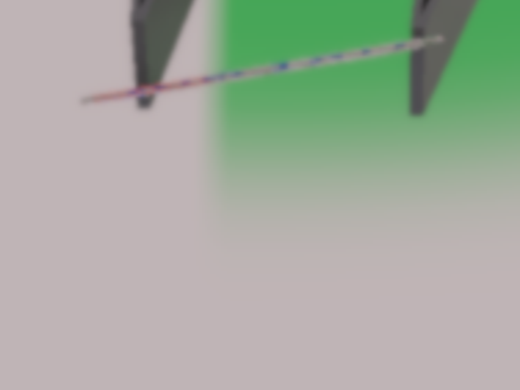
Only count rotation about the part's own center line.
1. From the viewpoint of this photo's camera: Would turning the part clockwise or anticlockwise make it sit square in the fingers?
Clockwise
